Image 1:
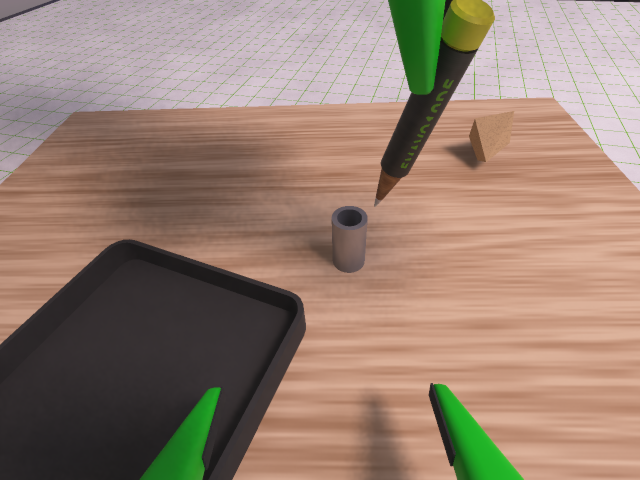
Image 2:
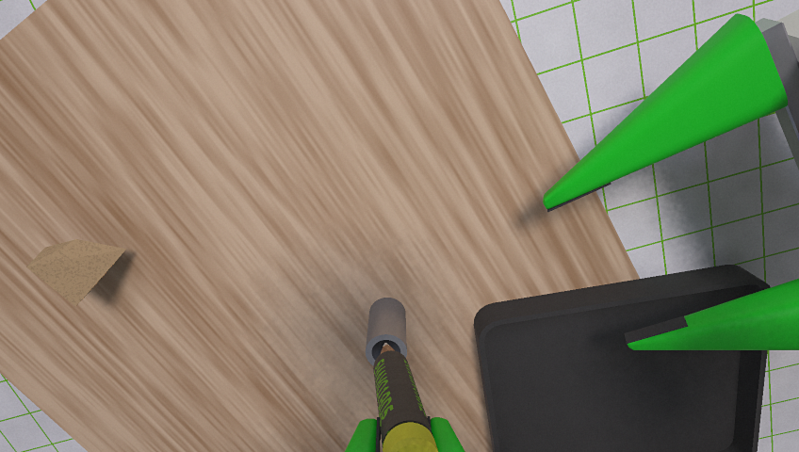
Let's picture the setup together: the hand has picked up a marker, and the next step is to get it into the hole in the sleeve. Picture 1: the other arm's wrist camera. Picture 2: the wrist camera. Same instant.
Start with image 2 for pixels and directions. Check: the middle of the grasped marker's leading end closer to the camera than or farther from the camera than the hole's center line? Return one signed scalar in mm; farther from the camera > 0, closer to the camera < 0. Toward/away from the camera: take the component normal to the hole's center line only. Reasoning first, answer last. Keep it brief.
Image 2: leading end at x=385, y=344, hole at x=386, y=352
Image 1: leading end at x=375, y=205, hole at x=349, y=217
Let g be the gap along the axis, d the offset away from image 2's camera, and s the offset to the right in image 2
s ≈ -0.3 mm
In image 2 it looks -3.1 mm out along the axis: 0.57 g + 0.82 d = -3.1
In image 1 it looks 11.3 mm across the axis (right is positive): -0.85 d - 0.53 s = 11.3
Solving: g = 13.4 mm, d = -13.1 mm
Answer: -13.1
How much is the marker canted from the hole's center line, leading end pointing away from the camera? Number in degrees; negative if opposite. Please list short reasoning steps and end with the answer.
If it were straight, the marker would be seen about 34° from end-on
It's seen about 17° from end-on
Its tail end leans 34 - 17 = 17° closer to the camera, so its leading end points farther from the camera
Answer: 17
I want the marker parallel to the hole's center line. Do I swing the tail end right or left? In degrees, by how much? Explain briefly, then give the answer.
Leading end at x=385, y=344
50 mm back along its center line: x=397, y=396
If it were straight, that would be at x=382, y=445
The difference has a component of 13.6 px right
At about 3.56 px/mm, that's 13.6 / 3.56 = 3.8 mm
Its tail end leans asin(3.8 / 50) = 4° that way, so its leading end points left
Answer: 4 degrees left
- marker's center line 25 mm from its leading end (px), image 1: x=393, y=169
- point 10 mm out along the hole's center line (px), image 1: x=349, y=201
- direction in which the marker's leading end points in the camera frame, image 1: [-0.16, 0.49, 0.85]
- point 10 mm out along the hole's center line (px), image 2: x=385, y=367
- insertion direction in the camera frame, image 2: [0.00, -0.35, 0.94]
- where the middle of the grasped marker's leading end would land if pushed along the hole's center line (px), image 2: x=386, y=325
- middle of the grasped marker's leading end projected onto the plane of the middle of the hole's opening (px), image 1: x=373, y=227
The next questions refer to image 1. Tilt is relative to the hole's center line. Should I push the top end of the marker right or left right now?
Left
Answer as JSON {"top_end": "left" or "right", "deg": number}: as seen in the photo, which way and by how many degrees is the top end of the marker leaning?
{"top_end": "right", "deg": 13}
